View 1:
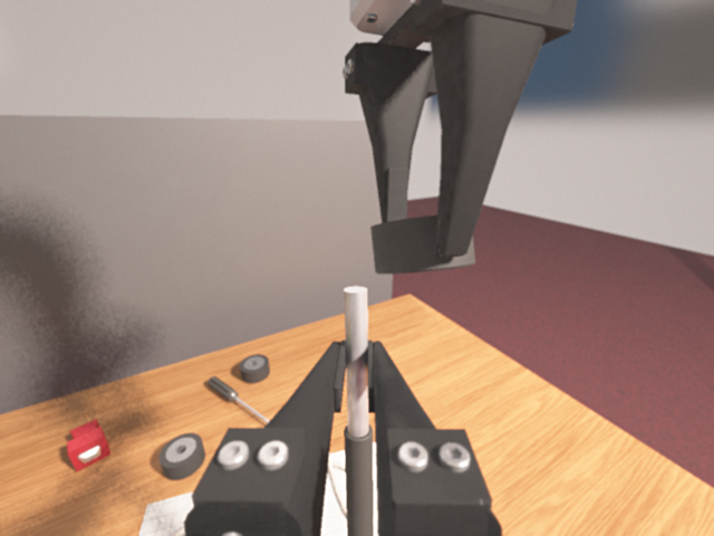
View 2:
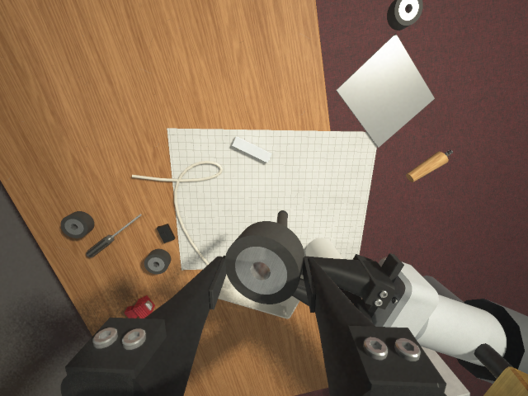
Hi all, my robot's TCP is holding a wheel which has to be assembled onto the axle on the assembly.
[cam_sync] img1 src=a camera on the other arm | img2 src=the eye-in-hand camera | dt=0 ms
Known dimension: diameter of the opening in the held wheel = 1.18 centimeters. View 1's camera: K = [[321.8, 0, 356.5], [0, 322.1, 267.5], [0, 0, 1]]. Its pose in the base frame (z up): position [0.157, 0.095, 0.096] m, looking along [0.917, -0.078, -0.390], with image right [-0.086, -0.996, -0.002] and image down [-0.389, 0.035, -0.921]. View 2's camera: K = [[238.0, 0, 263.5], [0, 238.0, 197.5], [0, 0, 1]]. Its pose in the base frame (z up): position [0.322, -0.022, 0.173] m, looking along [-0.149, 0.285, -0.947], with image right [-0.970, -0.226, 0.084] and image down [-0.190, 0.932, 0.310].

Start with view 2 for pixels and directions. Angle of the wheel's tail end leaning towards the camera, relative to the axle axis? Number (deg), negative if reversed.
-3

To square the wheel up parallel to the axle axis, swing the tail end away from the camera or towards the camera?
towards

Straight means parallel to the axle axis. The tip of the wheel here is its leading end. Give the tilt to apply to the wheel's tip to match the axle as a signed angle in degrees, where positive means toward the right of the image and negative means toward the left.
-10°

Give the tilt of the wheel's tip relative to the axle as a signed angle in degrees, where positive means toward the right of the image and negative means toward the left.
+10°

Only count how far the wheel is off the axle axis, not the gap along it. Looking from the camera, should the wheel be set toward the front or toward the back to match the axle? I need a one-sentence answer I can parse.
It should be set toward the back.

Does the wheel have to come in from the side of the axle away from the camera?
No
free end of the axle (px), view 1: (355, 289)
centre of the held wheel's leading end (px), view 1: (423, 268)
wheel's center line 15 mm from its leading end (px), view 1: (420, 235)
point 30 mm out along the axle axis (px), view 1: (354, 217)
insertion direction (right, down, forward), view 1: [0.02, 0.98, 0.20]
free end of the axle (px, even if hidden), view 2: (275, 292)
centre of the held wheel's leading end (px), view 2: (270, 252)
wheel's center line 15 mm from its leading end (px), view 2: (263, 265)
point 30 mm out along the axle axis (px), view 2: (271, 325)
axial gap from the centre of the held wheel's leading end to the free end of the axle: 5.6 mm
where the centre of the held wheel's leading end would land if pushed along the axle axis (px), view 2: (271, 248)
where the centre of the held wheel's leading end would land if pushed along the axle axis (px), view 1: (423, 280)

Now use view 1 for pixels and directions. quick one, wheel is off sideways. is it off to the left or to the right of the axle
to the right

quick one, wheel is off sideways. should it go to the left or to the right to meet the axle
to the left
